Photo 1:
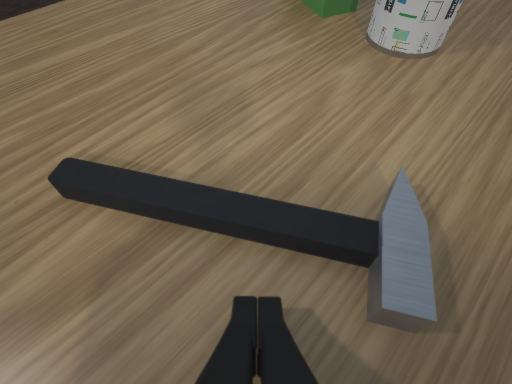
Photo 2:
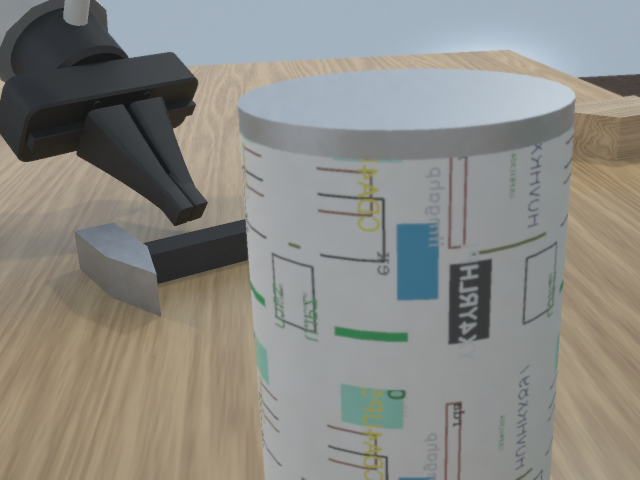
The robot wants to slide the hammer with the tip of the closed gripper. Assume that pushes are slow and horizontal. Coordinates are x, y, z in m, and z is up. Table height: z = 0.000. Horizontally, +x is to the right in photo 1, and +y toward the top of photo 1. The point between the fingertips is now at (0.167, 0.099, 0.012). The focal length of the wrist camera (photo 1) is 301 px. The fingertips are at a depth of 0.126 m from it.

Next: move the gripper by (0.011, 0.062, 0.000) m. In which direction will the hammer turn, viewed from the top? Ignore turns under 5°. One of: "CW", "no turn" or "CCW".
CW
